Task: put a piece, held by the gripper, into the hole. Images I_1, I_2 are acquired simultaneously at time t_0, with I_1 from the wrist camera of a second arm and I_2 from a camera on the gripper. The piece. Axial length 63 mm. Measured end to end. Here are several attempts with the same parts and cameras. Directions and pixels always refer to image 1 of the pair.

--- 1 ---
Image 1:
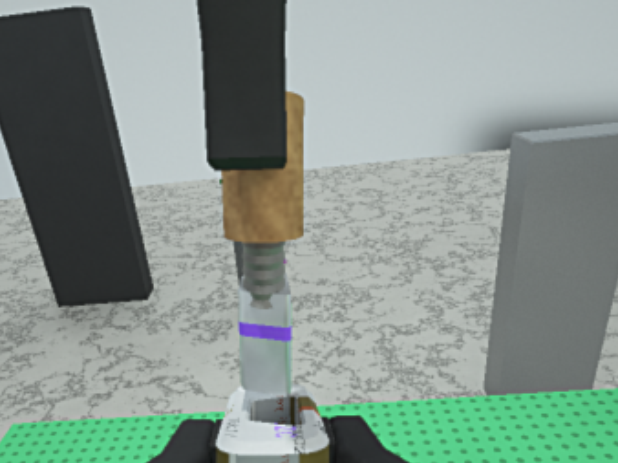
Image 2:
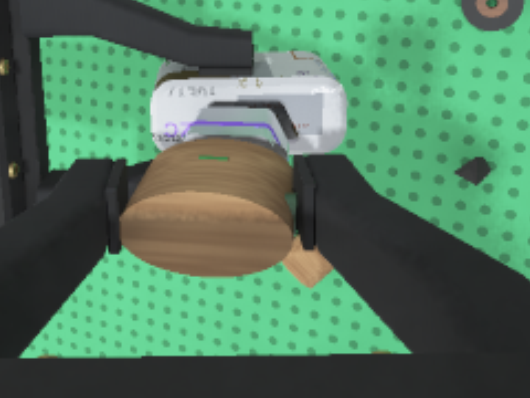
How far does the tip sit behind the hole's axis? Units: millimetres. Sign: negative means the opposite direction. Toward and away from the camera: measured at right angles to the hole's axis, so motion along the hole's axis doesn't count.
-3.6

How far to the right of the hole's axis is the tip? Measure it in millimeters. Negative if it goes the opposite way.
-2.1

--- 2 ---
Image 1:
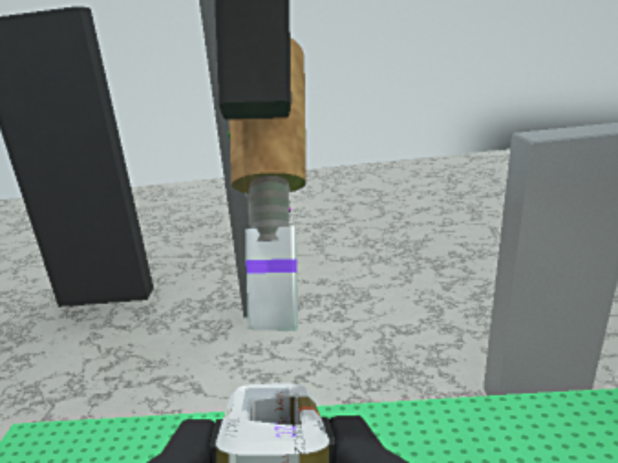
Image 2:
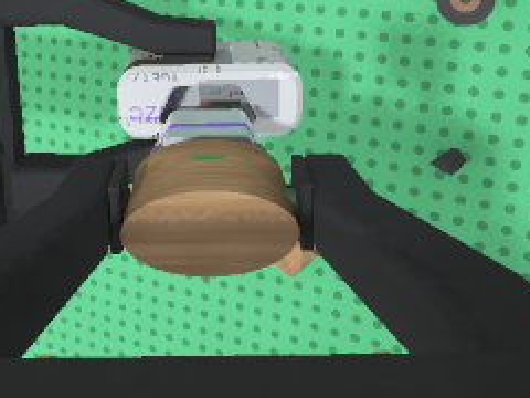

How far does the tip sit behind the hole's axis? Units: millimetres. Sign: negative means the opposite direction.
0.0

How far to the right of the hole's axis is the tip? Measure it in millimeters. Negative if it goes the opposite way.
0.0
